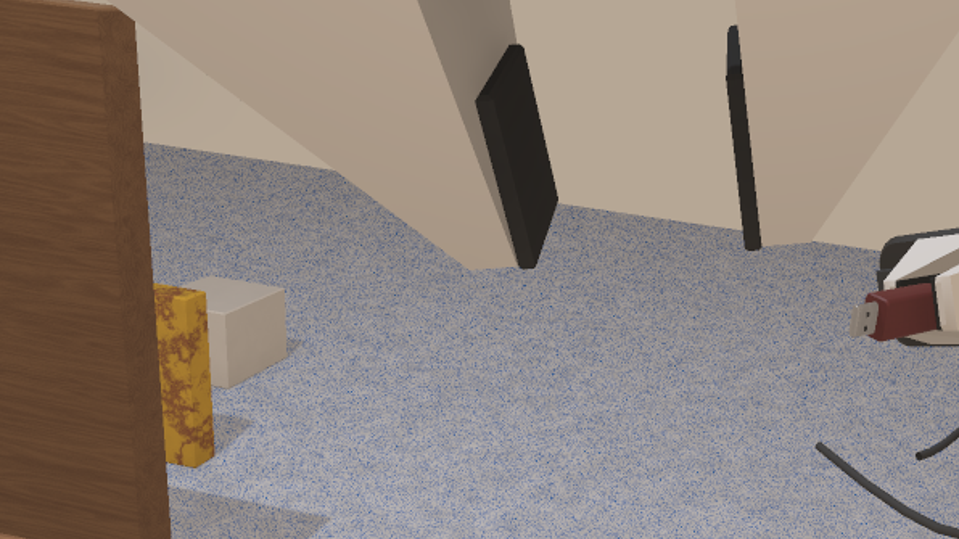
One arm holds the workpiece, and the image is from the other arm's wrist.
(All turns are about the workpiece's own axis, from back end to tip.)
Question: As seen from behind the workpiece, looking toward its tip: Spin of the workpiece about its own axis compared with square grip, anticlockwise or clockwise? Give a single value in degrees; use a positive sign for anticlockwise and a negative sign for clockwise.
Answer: 23

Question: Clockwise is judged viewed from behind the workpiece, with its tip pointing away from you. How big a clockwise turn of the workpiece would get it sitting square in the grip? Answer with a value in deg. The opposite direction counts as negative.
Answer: 23
